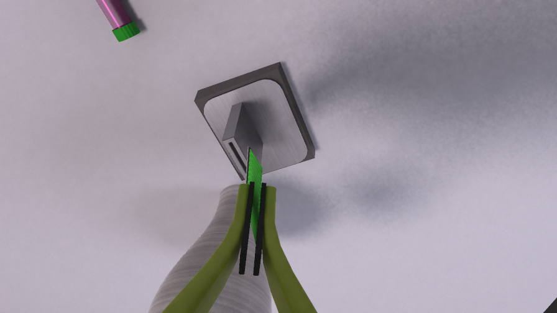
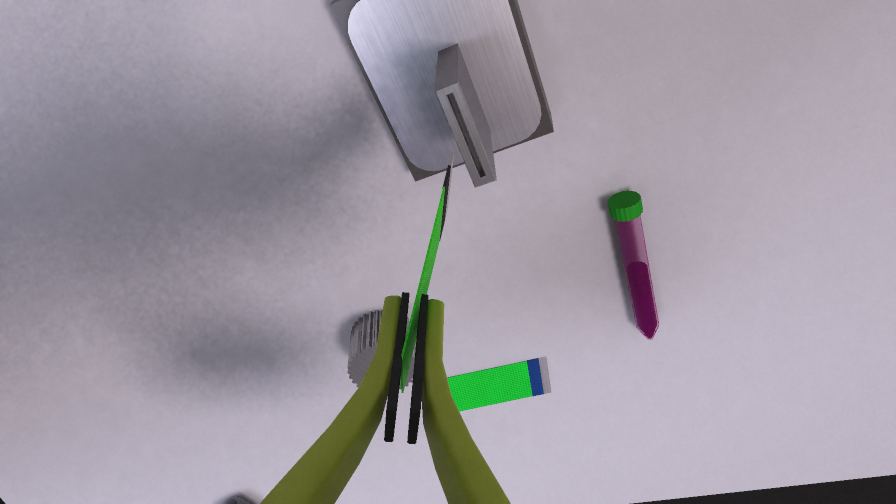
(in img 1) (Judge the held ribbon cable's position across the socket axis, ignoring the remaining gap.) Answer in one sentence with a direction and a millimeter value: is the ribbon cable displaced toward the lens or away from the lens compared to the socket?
It is displaced 6.3 mm toward the lens.

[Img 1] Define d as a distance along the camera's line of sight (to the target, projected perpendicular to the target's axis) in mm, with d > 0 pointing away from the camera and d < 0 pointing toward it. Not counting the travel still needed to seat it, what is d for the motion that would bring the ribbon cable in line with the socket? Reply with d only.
6.3

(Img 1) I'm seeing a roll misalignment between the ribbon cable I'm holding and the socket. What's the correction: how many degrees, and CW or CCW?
28° CCW

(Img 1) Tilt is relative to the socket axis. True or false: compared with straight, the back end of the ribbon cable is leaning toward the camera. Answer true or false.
true

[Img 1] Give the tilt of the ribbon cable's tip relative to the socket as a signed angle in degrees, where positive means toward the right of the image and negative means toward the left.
-6°

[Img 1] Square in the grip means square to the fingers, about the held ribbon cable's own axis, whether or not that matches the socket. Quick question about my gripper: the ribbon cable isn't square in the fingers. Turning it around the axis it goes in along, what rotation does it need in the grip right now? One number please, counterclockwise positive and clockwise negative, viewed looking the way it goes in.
-2°

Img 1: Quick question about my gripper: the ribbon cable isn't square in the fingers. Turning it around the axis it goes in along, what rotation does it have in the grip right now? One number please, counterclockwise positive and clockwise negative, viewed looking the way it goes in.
2°

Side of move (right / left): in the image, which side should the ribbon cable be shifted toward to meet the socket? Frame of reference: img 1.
Left
